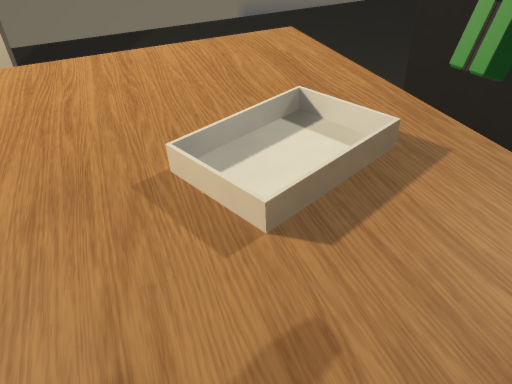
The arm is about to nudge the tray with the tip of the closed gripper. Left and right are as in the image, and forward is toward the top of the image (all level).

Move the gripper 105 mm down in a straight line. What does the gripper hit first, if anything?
Nothing
